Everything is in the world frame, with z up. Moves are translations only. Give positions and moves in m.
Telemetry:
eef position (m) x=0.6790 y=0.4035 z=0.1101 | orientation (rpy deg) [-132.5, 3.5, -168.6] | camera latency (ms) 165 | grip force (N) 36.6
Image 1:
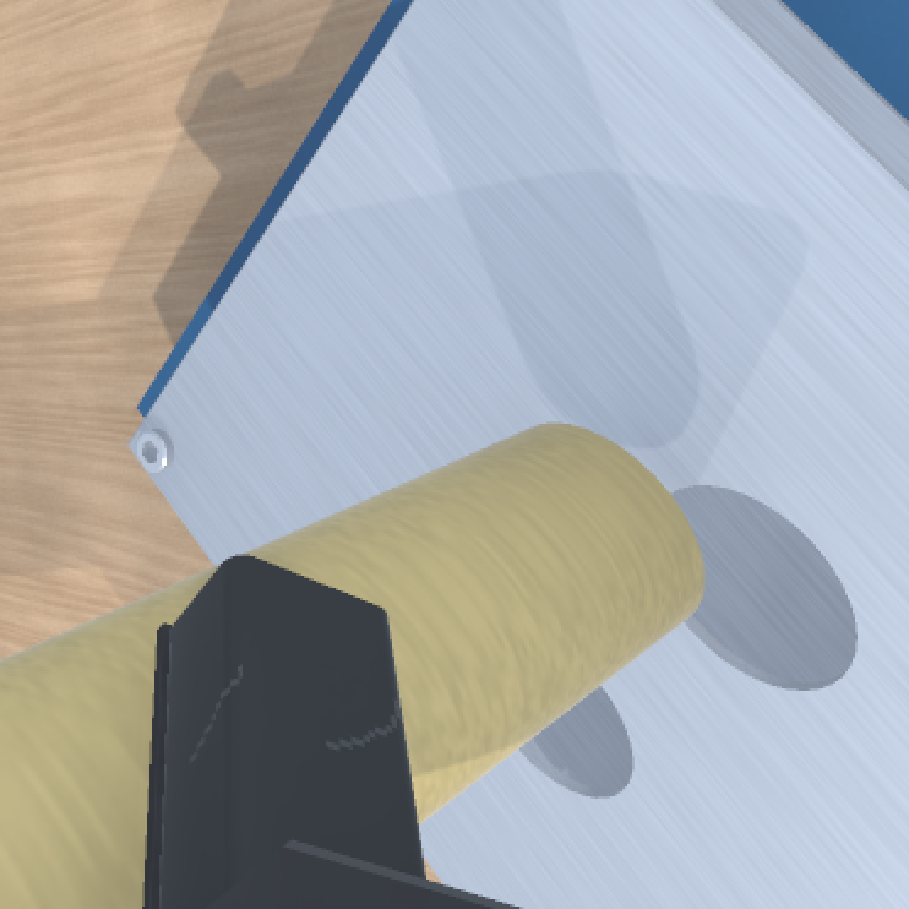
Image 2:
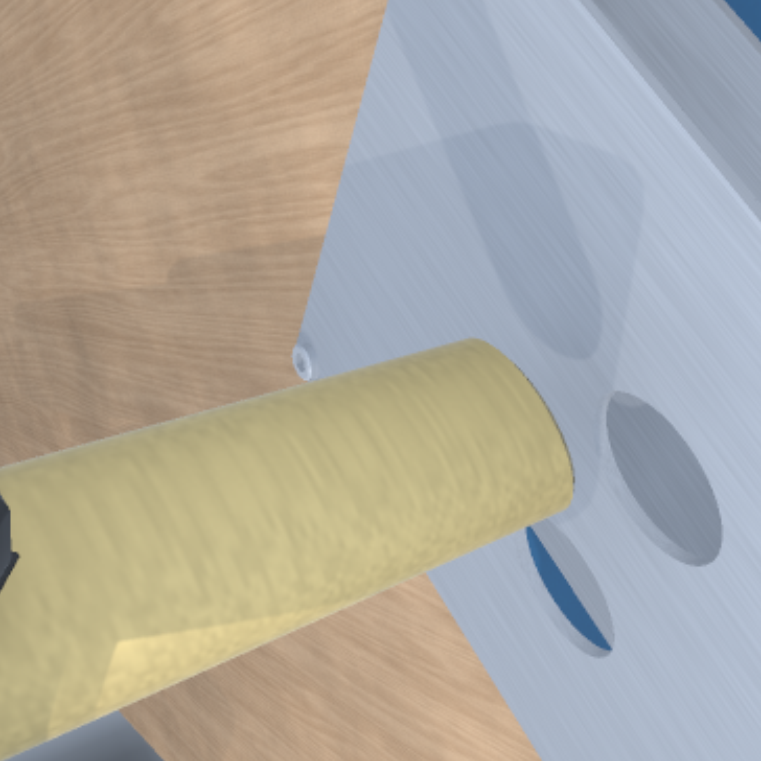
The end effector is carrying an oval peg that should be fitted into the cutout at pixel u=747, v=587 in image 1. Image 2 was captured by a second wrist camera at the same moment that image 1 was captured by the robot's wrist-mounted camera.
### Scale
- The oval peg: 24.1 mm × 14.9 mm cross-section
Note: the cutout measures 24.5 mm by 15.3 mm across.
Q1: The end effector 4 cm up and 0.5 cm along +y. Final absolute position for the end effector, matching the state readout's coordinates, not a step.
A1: x=0.6790 y=0.4085 z=0.1501
